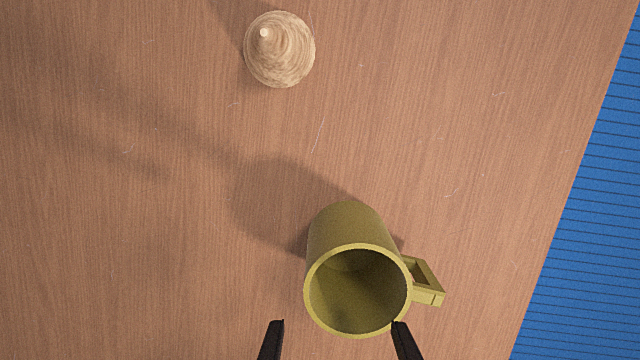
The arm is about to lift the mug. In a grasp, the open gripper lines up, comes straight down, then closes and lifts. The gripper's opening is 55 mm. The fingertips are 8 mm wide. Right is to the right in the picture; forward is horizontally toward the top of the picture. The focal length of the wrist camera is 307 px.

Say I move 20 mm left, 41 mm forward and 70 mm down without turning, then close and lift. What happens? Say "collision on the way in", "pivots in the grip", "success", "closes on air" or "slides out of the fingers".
closes on air
